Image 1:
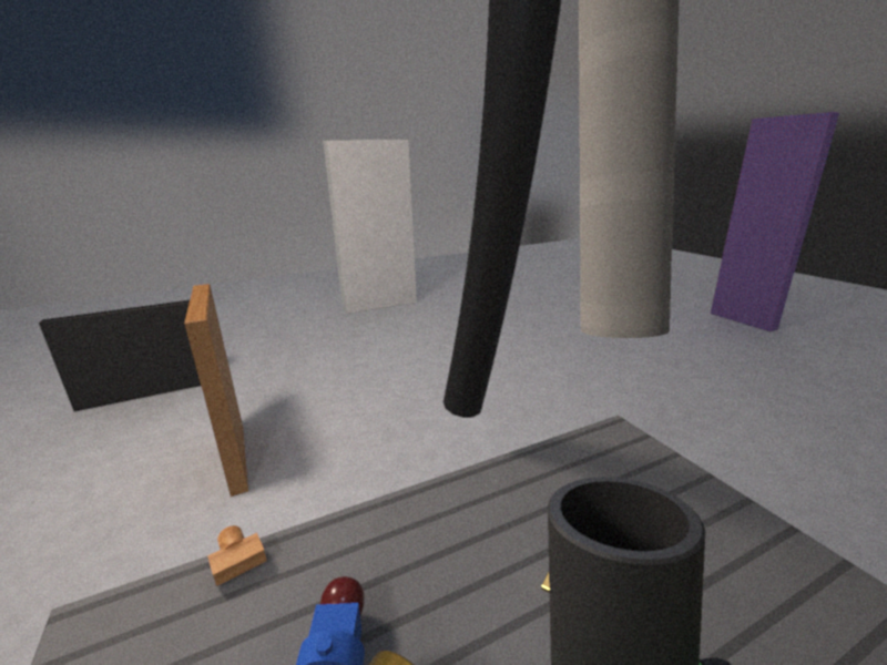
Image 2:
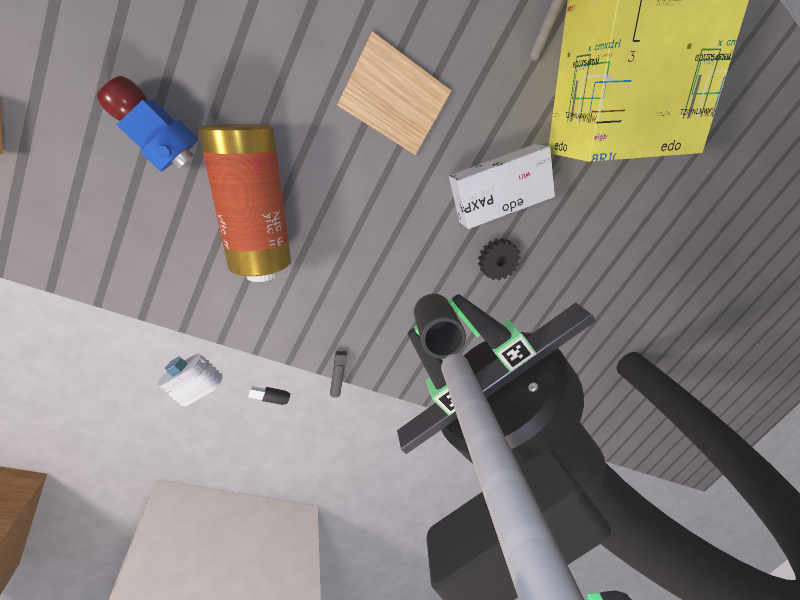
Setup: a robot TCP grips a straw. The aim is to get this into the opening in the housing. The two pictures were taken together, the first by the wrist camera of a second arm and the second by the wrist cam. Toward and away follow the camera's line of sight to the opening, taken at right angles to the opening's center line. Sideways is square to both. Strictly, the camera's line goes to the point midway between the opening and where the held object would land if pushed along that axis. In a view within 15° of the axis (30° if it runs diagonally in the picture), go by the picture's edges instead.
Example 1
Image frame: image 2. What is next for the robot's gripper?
It's lined up and straight, so guide it straight in.
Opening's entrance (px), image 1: (621, 511)
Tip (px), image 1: (623, 330)
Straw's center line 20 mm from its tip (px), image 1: (625, 165)
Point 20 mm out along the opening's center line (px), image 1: (623, 370)
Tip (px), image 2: (455, 366)
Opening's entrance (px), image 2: (443, 338)
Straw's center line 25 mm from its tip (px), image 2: (470, 404)
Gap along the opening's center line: 25 mm
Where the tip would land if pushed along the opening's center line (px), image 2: (443, 338)
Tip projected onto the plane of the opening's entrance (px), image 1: (621, 511)
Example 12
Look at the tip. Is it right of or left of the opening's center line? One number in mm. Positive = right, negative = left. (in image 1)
0
